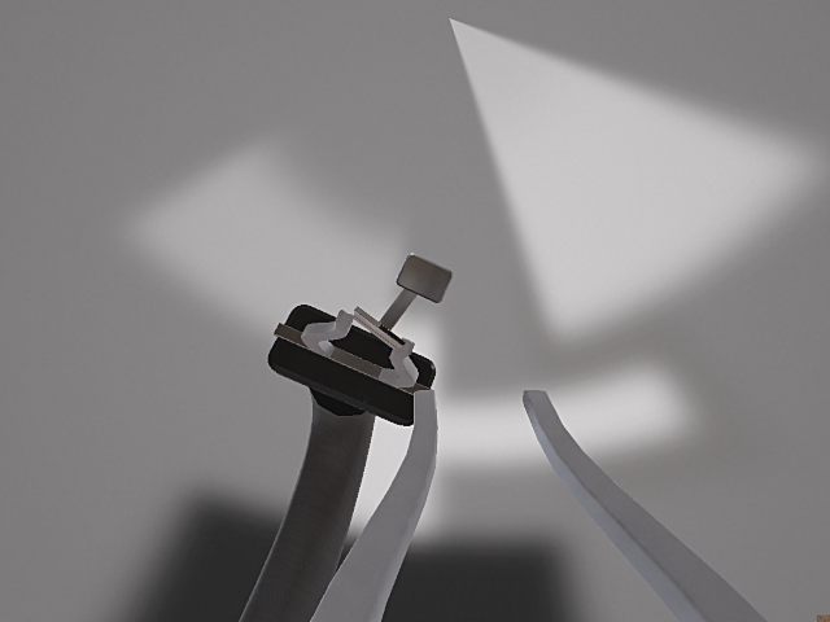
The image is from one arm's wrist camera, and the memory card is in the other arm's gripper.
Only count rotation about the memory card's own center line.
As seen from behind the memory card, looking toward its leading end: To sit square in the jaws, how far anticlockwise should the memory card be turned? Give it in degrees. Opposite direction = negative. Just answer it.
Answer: -13
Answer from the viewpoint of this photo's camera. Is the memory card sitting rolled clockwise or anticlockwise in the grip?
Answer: Clockwise
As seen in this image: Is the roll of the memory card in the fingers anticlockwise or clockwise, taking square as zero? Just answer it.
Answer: Clockwise
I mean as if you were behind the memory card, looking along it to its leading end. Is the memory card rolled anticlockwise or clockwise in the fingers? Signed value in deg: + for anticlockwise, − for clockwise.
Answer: +13
